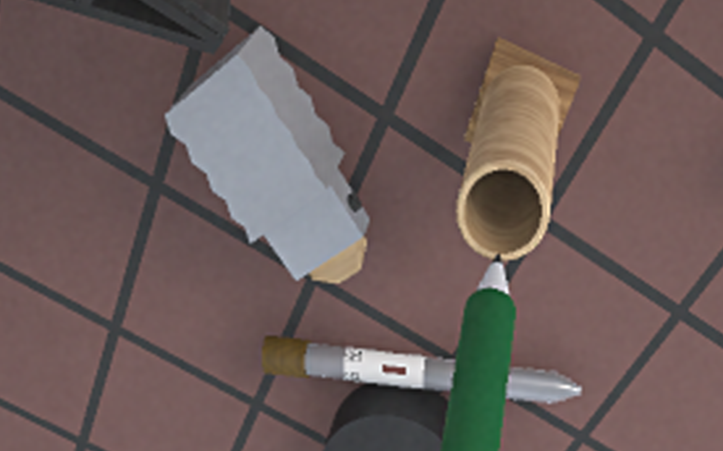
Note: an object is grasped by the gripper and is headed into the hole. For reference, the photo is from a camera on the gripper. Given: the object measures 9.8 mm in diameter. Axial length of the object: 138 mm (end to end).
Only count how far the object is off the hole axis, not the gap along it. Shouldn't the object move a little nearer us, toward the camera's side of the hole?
Yes

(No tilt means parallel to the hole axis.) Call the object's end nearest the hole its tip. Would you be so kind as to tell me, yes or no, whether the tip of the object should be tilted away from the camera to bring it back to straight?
Yes

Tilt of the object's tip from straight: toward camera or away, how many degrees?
Toward, 9°
